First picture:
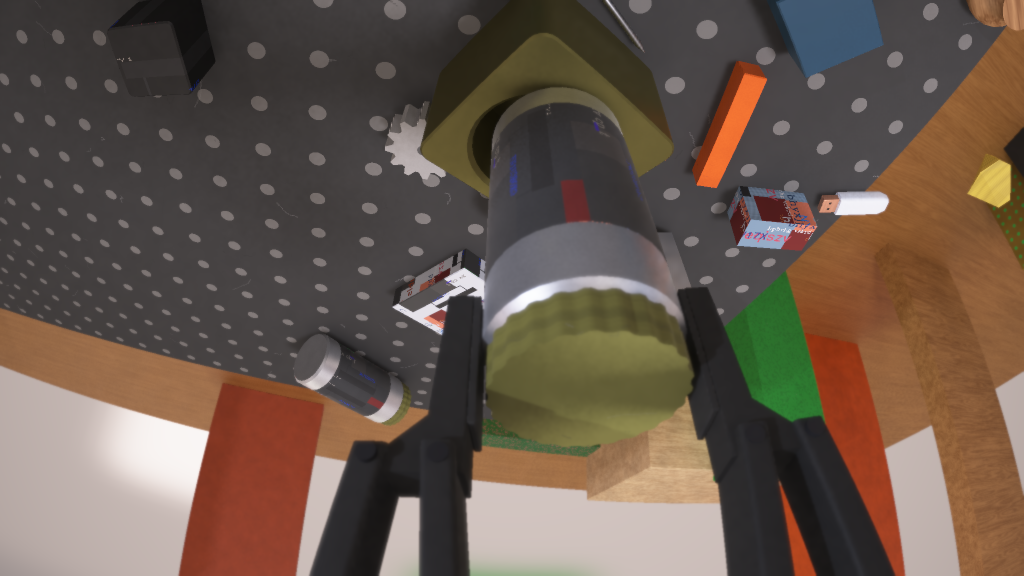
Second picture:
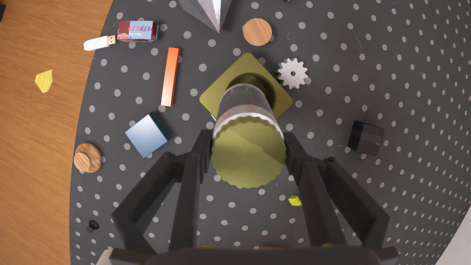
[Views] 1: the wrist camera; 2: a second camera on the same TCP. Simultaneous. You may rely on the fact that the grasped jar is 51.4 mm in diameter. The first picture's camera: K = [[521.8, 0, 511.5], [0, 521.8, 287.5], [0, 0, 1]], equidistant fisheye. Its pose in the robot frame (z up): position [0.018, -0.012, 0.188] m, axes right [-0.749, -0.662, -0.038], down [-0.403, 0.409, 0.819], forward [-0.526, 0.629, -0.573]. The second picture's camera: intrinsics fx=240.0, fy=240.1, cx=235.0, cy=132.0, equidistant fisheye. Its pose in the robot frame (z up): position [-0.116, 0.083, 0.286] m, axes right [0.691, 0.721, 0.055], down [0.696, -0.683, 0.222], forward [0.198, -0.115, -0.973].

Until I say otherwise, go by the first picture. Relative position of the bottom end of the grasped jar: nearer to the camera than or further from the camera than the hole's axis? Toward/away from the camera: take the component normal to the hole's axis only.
Nearer
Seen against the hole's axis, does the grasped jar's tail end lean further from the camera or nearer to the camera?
Nearer
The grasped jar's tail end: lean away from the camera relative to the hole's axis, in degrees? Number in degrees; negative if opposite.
-10
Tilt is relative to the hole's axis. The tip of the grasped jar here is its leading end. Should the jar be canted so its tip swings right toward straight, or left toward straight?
Right
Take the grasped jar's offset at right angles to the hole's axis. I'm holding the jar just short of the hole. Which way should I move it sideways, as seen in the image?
Left.
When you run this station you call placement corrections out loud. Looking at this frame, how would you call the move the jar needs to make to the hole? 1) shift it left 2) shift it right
1
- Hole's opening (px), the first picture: x=537, y=152
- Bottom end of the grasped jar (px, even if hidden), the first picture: x=557, y=144
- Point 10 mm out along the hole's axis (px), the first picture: x=537, y=168
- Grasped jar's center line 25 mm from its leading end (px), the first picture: x=562, y=178
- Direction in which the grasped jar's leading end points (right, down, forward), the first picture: [0.00, -0.71, 0.71]
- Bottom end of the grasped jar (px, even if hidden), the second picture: x=243, y=106
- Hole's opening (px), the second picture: x=250, y=98
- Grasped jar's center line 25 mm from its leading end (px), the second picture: x=244, y=113
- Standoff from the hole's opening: 0.0044 m
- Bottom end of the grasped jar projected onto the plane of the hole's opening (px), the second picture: x=243, y=105
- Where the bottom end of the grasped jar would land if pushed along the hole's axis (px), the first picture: x=557, y=137
